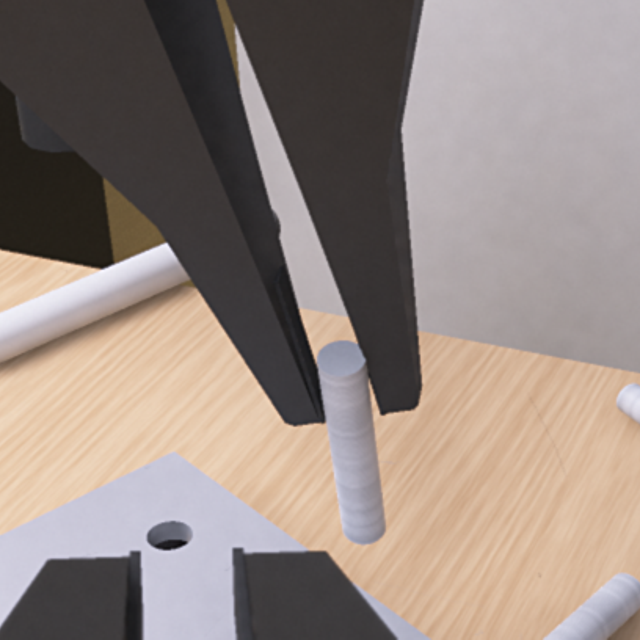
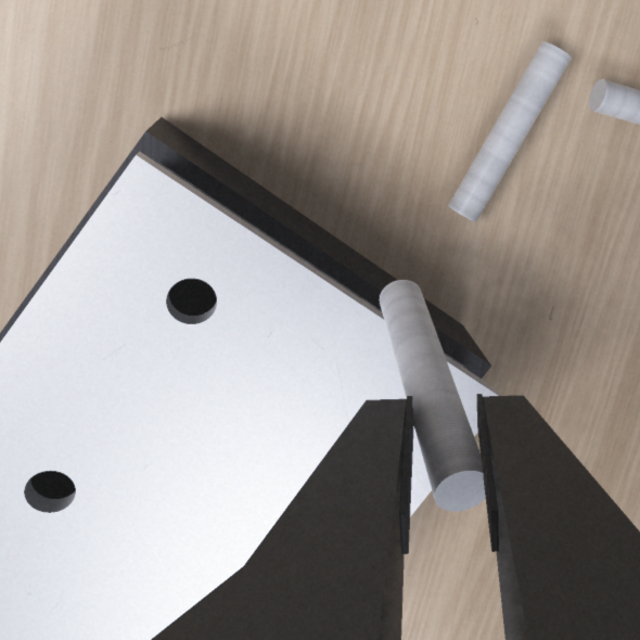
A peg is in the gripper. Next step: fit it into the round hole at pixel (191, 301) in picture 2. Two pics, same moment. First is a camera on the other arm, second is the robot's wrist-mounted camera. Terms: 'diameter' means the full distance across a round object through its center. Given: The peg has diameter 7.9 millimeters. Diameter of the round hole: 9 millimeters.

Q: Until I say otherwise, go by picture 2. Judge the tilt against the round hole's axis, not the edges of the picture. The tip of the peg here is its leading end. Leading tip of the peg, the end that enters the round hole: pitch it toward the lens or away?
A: Away

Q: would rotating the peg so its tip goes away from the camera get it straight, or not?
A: yes

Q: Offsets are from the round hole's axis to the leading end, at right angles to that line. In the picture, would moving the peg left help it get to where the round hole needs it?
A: Yes

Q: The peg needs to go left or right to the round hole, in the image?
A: Left
